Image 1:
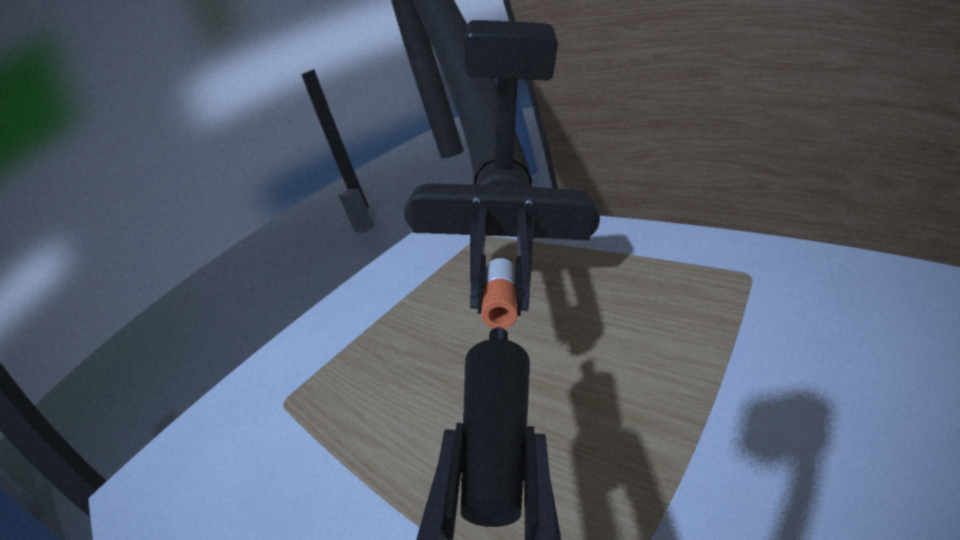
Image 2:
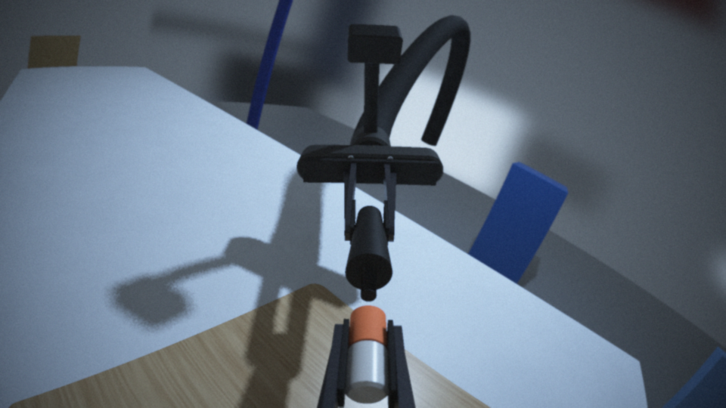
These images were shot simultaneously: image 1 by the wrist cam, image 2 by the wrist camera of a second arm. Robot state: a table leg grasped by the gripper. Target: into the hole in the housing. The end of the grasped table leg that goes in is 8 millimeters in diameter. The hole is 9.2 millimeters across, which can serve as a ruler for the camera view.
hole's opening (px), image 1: [499, 316]
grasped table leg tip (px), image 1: [498, 334]
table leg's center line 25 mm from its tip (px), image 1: [497, 376]
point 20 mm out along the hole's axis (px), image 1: [498, 345]
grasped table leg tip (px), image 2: [368, 296]
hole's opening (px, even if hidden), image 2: [368, 317]
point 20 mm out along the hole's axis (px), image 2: [368, 288]
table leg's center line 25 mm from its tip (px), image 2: [368, 265]
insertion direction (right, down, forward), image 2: [-0.03, 0.44, -0.90]
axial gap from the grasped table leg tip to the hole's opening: 13.4 mm
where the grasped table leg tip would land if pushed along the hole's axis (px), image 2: [368, 316]
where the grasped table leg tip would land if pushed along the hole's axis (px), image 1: [499, 315]
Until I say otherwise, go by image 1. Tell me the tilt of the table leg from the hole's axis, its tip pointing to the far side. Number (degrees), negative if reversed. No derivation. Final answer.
0
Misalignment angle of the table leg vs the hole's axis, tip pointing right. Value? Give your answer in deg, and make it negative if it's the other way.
0
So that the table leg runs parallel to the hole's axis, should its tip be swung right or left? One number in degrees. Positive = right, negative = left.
0
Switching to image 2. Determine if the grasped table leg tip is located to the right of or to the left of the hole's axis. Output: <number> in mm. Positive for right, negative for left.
0.0
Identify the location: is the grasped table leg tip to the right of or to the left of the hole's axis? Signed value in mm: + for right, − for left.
0.0
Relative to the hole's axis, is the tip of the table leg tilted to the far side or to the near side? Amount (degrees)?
0°
